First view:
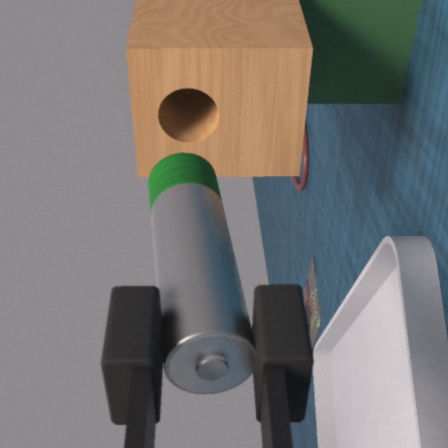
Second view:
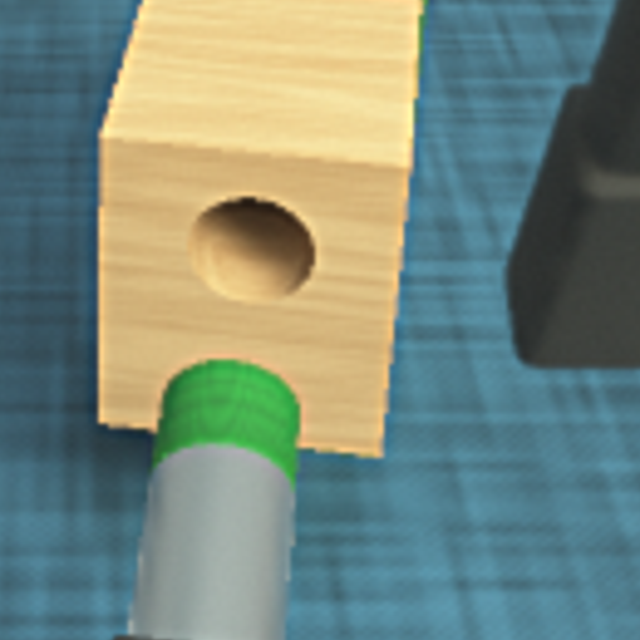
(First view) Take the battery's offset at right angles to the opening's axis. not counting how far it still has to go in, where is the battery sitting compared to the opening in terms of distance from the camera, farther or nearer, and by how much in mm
nearer, 0.9 mm
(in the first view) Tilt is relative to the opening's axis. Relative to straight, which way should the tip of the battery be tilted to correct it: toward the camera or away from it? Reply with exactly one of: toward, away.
toward
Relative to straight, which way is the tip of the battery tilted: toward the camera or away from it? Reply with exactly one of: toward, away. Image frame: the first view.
away
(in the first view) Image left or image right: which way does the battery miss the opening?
Image left
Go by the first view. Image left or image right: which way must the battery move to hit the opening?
Image right
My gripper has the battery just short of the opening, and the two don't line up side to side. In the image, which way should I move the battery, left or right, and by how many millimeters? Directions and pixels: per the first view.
Right, 1.1 mm
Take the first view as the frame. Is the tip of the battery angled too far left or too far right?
Too far left
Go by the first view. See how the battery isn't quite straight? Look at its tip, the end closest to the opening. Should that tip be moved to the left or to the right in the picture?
Right
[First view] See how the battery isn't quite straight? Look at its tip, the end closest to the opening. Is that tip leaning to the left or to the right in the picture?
Left
